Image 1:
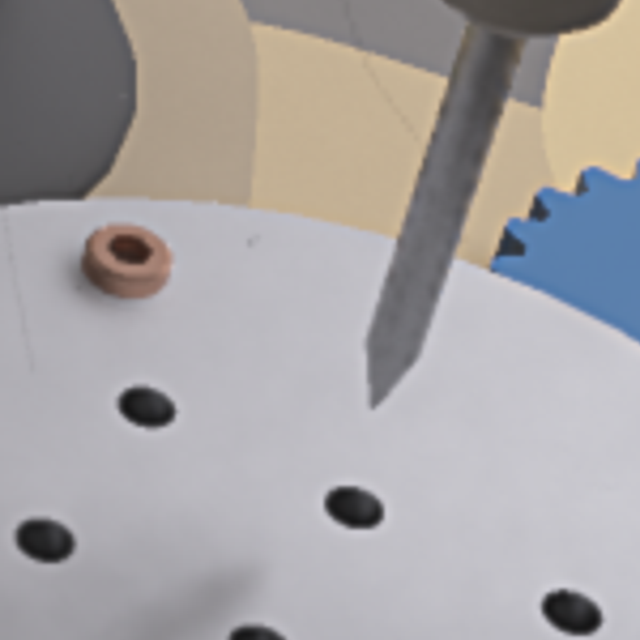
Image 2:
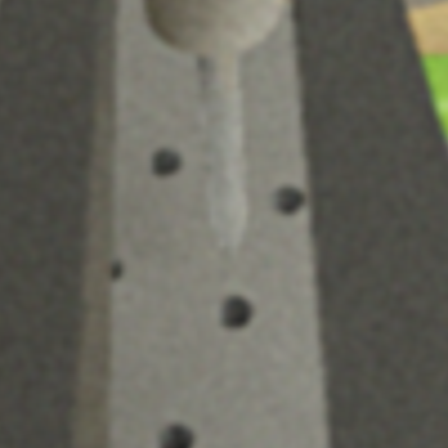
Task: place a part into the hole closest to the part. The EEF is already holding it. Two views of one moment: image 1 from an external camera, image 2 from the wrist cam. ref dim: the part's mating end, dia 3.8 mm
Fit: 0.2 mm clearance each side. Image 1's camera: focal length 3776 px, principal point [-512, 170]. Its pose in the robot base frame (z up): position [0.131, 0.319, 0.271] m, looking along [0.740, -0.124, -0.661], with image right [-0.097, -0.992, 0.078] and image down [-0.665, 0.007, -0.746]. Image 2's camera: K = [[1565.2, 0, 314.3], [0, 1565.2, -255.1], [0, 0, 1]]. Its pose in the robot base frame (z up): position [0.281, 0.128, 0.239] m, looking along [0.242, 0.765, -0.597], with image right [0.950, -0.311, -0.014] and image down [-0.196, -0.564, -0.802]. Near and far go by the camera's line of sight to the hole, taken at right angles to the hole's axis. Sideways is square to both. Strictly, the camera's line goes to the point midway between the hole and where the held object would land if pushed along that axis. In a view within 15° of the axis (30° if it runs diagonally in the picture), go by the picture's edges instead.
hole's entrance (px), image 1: [354, 507]
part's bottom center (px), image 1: [373, 406]
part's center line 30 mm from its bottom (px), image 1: [486, 65]
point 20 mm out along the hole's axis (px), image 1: [424, 297]
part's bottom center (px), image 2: [231, 252]
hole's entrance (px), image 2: [234, 312]
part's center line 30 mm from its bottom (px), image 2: [217, 61]
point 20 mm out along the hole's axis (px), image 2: [226, 198]
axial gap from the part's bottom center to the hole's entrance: 9.6 mm
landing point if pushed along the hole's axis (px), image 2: [235, 305]
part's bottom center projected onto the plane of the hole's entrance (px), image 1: [341, 504]
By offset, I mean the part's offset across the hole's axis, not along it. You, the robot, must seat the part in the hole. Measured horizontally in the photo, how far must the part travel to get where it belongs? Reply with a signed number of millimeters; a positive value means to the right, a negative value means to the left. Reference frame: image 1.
+0.9 mm
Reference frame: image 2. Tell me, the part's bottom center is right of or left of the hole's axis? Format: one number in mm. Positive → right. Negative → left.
0.1
